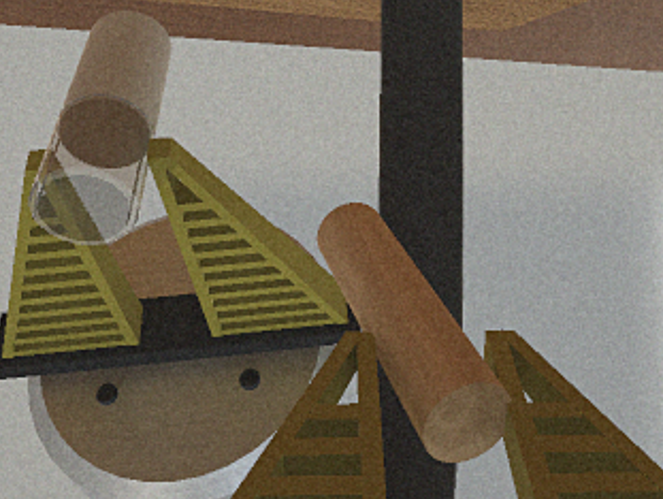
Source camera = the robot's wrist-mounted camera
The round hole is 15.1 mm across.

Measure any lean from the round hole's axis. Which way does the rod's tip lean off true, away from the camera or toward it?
Away
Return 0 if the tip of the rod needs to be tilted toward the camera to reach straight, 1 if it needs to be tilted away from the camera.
0
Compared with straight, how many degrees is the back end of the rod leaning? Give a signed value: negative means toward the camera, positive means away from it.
-16°
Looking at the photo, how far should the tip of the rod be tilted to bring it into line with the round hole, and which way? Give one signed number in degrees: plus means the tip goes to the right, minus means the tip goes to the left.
11°
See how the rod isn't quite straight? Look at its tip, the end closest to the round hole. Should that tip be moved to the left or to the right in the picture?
Right
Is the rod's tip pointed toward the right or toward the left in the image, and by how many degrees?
Toward the left, 11°
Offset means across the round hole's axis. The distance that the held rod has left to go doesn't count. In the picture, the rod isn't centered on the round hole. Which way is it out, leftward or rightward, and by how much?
Rightward, 44.8 mm
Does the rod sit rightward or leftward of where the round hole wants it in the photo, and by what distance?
Rightward, 44.8 mm
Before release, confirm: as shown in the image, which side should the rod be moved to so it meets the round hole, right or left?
Left
